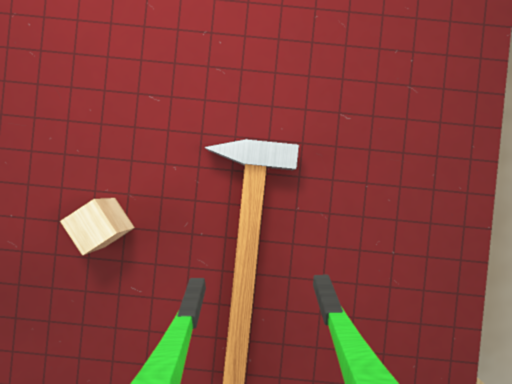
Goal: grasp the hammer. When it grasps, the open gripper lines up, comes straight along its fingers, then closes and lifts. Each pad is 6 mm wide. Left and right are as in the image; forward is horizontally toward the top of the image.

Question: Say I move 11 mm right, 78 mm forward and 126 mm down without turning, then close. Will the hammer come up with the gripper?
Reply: Yes.

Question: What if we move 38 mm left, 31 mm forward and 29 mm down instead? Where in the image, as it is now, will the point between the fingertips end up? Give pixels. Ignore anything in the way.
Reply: (207, 227)

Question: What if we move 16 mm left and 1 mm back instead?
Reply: (234, 283)

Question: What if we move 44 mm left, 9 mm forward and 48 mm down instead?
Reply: (203, 250)
